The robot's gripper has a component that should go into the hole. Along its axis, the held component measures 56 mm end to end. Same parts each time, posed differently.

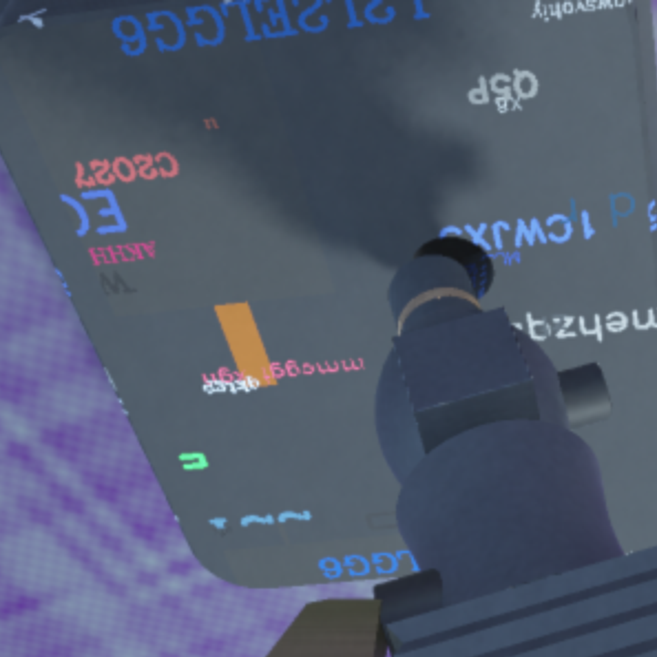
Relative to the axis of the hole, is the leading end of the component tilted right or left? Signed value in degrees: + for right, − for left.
-15

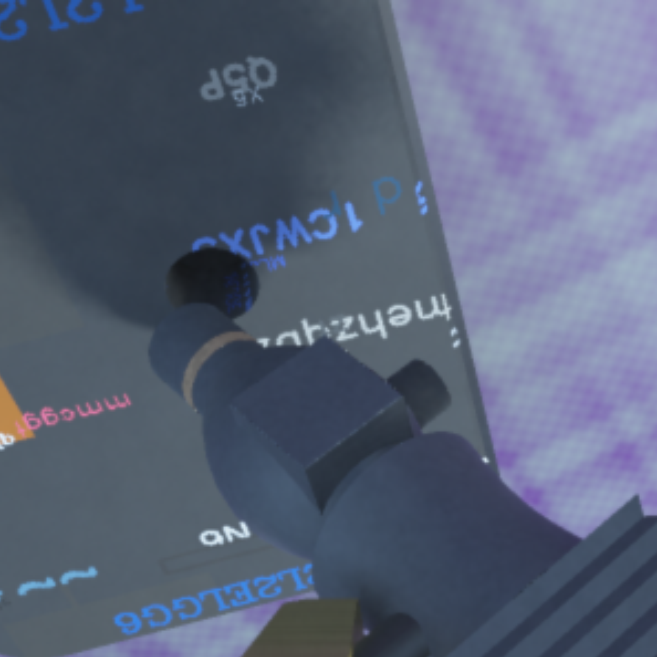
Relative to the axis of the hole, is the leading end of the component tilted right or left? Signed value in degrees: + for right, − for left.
-31

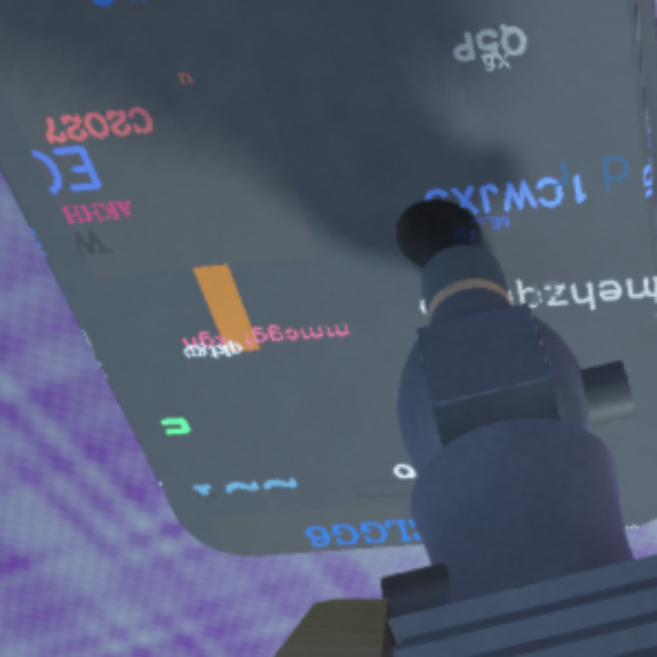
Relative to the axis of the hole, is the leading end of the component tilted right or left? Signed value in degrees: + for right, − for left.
-12

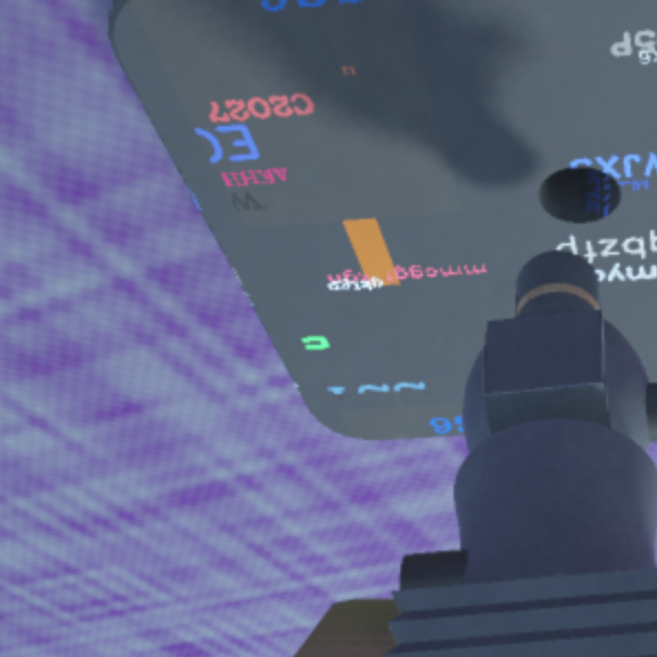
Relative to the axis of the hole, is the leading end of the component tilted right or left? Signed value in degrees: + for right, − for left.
-1

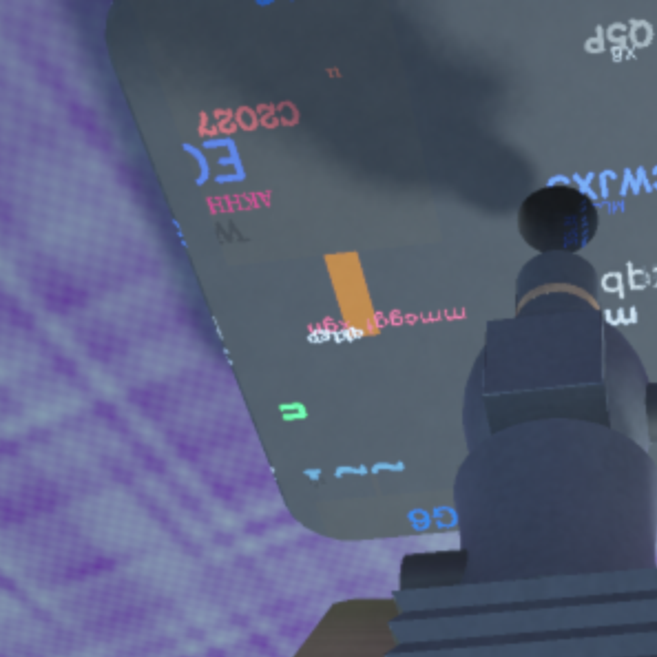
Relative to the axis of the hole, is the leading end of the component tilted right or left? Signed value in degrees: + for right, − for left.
0

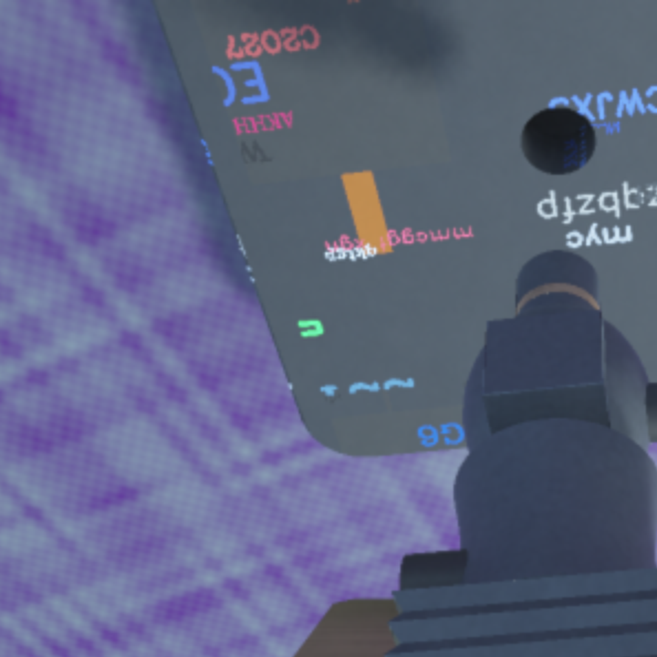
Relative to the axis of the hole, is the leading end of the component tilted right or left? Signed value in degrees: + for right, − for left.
0
